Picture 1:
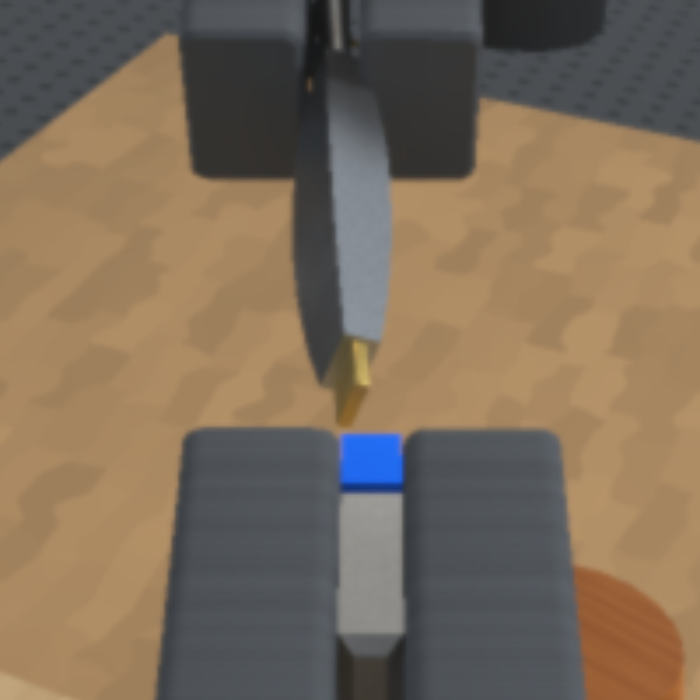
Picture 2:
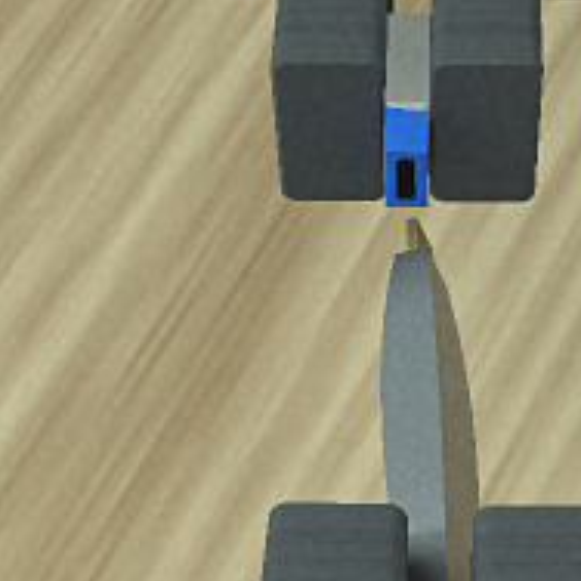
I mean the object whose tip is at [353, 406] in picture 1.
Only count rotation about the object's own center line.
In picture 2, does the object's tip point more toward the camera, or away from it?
Away
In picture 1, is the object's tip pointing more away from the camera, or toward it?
Toward
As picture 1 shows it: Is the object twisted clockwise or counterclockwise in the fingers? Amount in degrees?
Clockwise, 20°
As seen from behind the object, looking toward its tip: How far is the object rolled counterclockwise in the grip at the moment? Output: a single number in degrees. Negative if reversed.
20
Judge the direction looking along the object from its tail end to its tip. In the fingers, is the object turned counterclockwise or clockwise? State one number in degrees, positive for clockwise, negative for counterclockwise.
-20
